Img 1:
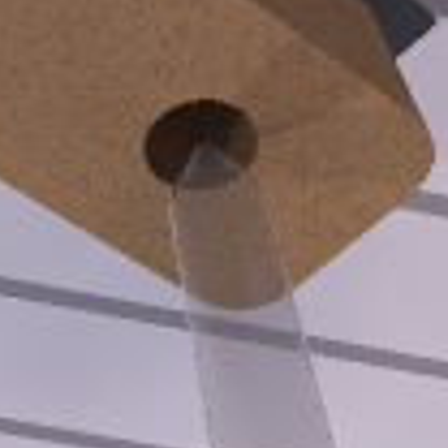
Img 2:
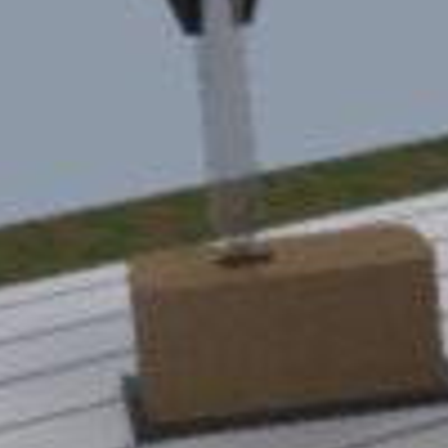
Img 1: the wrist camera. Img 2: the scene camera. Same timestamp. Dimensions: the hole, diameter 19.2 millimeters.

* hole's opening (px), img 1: x=200, y=146
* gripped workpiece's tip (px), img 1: x=205, y=151
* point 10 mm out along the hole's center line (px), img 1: x=208, y=183
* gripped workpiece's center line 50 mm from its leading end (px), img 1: x=255, y=376
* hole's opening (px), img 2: x=245, y=259
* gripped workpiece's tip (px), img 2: x=240, y=259
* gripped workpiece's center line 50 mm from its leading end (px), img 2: x=225, y=99
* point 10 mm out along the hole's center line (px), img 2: x=242, y=228
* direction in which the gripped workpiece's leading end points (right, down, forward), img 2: [0.09, 0.98, 0.15]
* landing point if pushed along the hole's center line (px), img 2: x=240, y=260
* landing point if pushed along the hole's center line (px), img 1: x=205, y=151
